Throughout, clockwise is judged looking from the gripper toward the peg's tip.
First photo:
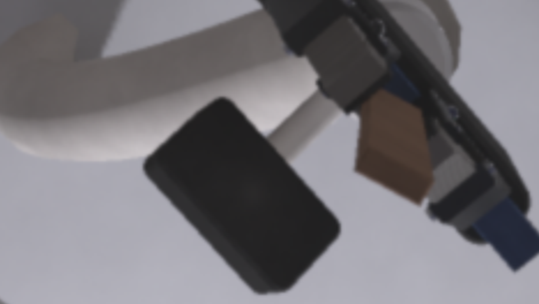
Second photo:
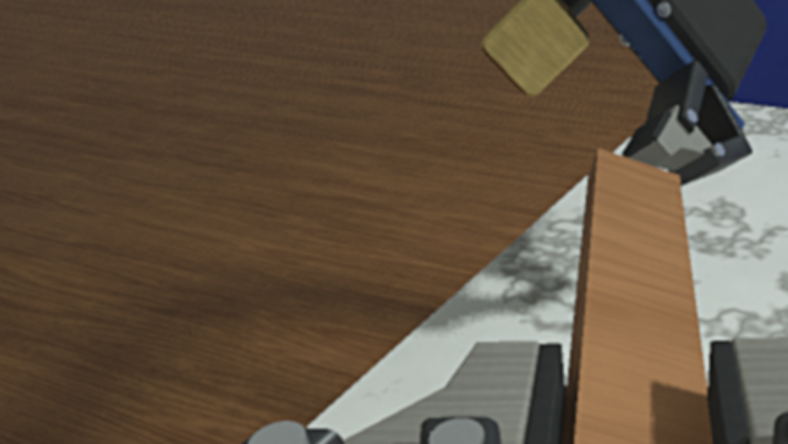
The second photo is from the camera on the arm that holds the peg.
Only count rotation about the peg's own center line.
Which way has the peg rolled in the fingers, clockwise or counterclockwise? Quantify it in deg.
21 degrees clockwise
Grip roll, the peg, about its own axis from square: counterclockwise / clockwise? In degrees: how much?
21 degrees clockwise
